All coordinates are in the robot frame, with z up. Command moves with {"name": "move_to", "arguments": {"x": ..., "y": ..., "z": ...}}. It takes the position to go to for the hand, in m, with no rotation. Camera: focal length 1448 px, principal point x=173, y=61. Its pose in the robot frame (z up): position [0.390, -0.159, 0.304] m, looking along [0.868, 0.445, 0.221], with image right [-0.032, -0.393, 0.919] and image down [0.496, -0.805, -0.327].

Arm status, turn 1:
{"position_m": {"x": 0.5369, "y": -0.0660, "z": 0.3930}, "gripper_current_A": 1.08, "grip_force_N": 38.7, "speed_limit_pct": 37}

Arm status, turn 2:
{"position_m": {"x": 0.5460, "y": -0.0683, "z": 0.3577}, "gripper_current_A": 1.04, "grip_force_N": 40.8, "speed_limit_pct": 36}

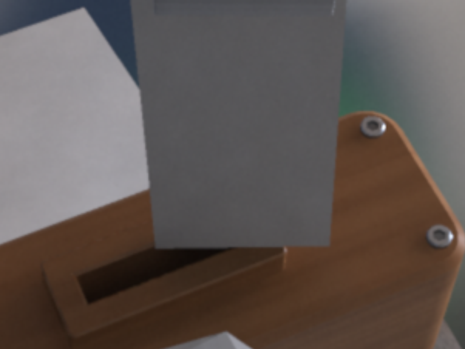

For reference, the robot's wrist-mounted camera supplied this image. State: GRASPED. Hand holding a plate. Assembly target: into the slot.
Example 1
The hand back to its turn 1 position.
{"name": "move_to", "arguments": {"x": 0.5369, "y": -0.0660, "z": 0.3930}}
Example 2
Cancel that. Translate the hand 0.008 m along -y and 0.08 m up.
{"name": "move_to", "arguments": {"x": 0.5460, "y": -0.0763, "z": 0.4377}}
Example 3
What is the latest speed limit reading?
36%
